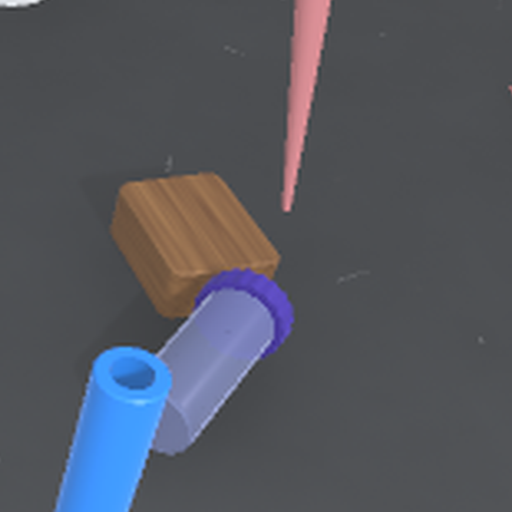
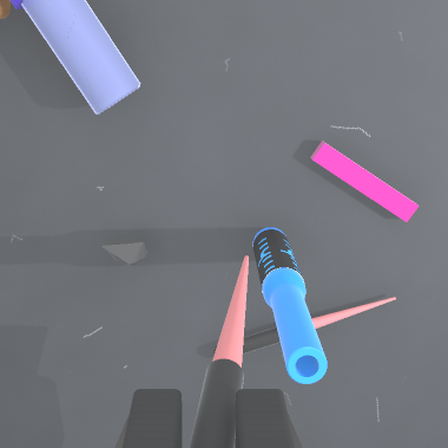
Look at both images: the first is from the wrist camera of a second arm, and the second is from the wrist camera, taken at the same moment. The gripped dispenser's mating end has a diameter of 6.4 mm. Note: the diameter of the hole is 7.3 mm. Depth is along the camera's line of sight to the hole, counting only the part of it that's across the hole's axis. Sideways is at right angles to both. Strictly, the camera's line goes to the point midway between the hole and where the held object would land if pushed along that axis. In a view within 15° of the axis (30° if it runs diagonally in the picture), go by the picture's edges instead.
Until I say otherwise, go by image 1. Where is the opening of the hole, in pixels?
(132, 373)
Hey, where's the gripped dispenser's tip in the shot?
(286, 208)
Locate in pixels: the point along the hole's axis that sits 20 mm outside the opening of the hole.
(161, 278)
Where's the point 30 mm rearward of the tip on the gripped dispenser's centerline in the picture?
(307, 45)
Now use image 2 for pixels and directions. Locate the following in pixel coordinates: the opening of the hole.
(307, 366)
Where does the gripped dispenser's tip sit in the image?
(246, 257)
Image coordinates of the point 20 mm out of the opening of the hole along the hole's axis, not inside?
(317, 400)
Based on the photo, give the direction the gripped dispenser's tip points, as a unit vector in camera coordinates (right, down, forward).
[0.13, -0.37, 0.92]
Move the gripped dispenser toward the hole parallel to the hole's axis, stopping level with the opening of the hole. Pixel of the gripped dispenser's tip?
(244, 247)
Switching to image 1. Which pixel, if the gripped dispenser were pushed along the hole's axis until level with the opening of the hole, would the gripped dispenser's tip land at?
(269, 252)
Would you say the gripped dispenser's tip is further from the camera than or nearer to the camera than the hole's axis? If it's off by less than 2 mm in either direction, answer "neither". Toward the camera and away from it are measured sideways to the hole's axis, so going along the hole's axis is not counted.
Further
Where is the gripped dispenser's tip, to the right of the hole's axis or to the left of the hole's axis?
Right
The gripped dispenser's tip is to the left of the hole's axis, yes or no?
No
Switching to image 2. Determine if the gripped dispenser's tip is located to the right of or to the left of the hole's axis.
Left
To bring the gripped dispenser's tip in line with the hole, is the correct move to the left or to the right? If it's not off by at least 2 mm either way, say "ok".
Right
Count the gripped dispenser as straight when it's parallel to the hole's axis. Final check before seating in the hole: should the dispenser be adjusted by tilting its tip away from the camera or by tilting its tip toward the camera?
It should be adjusted by tilting its tip 5.9° away from the camera.
